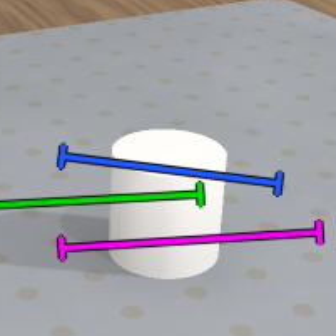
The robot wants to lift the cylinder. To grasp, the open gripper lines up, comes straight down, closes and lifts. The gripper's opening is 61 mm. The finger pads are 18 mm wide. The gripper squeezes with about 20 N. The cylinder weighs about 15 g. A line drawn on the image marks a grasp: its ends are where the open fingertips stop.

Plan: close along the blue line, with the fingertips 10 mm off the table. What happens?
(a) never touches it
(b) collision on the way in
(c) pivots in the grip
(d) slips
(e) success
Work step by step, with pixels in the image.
Open fingertips: [62, 156] and [278, 183]
Way in: clear.
Between the pads: nothing. They close 4 mm to the side of it.
Answer: a
